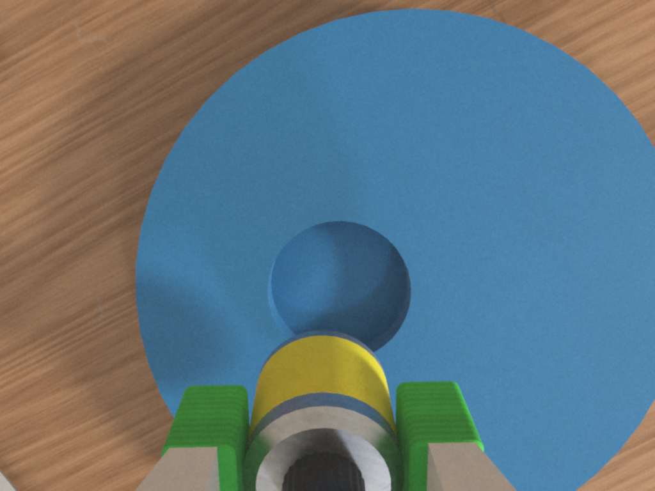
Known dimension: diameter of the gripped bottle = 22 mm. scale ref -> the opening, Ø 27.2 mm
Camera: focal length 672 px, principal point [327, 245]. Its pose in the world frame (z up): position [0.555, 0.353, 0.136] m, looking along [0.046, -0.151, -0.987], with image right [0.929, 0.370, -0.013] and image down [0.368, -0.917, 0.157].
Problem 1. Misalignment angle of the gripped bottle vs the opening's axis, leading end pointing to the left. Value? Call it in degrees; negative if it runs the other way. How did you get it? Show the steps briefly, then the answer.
Leading end at [321, 383]
20 mm back along its center line: [322, 451]
If it were straight, that would be at [319, 434]
The difference has a component of 4.4 px to the right
At about 6.95 px/mm, that's 4.4 / 6.95 = 0.6 mm
Its tail end leans asin(0.6 / 20) = 2° that way, so its leading end points to the left
=> 2
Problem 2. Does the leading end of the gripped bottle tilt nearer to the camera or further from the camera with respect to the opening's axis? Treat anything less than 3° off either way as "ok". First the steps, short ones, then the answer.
Leading end at [321, 383]
20 mm back along its center line: [322, 451]
If it were straight, that would be at [319, 434]
The difference has a component of 17.5 px further from the camera
At about 6.54 px/mm, that's 17.5 / 6.54 = 2.7 mm
Its tail end leans asin(2.7 / 20) = 8° that way, so its leading end points nearer to the camera
=> nearer
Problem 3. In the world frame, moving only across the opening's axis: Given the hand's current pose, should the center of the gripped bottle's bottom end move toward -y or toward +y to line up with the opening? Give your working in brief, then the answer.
Move to the right ≈ 2.7 mm, along [0.94, 0.35, 0.00]
Move further from the camera ≈ -13.3 mm, along [0.35, -0.94, 0.00]
y: 2.7 × 0.35 + -13.3 × -0.94 = 13.4 mm
=> +y
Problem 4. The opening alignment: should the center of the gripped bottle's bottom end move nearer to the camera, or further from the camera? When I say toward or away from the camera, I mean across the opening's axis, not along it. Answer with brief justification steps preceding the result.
Leading end at [321, 383], opening at [339, 292]
Gap along the axis ≈ 13.2 mm
Pushed straight in, it lands at [323, 359]
Its miss has a component of 67.3 px further from the camera
Scale that way ≈ 5.08 px/mm
Offset = 67.3 / 5.08 = 13.2 mm
=> nearer
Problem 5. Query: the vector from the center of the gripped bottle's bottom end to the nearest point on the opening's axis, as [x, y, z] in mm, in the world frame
[-2.1, 13.4, 0.0]
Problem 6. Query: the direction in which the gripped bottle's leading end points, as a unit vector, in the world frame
[-0.08, 0.11, -0.99]
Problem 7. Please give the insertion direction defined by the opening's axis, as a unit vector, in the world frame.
[0.00, 0.00, -1.00]
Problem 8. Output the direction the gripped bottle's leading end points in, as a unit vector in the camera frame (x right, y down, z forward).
[-0.02, -0.29, 0.96]
